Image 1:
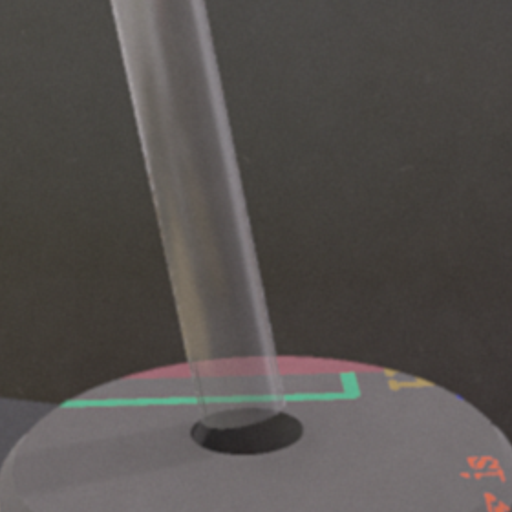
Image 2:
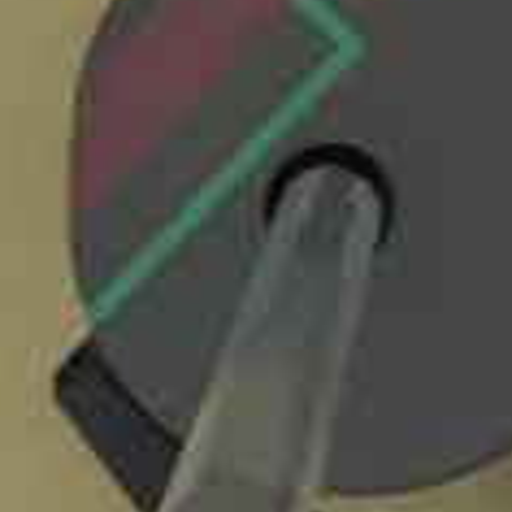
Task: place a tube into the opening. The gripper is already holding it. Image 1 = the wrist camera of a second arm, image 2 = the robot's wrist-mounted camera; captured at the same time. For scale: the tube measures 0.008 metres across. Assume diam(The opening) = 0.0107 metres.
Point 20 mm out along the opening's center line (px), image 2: (356, 263)

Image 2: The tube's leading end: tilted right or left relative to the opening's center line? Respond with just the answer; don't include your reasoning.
Right

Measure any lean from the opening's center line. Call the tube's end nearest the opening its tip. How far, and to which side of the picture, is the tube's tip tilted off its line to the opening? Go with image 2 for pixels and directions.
10° to the right
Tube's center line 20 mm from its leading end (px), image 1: (200, 204)
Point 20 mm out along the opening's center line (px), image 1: (241, 223)
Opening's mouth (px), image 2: (329, 208)
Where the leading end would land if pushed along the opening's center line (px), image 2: (327, 211)
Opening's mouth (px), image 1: (247, 430)

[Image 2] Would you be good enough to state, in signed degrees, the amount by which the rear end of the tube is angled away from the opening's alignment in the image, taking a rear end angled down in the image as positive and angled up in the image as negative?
+4°

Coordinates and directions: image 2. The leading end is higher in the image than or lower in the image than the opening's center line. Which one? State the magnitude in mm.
0.2 mm lower
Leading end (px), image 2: (329, 216)
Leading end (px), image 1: (243, 411)
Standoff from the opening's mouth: 1.9 mm
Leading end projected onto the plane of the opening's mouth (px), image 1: (243, 430)

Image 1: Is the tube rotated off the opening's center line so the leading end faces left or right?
Right
